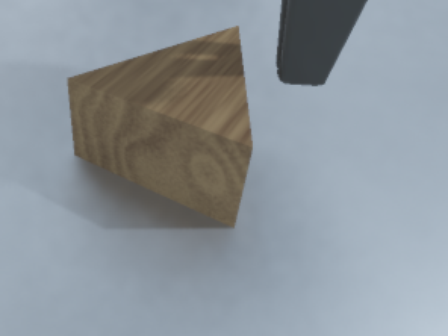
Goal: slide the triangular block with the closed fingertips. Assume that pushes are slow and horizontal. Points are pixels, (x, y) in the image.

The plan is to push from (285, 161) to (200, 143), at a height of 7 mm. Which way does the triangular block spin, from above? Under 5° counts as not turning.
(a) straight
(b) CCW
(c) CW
a

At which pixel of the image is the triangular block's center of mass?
(181, 117)

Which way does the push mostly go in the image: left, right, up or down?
left
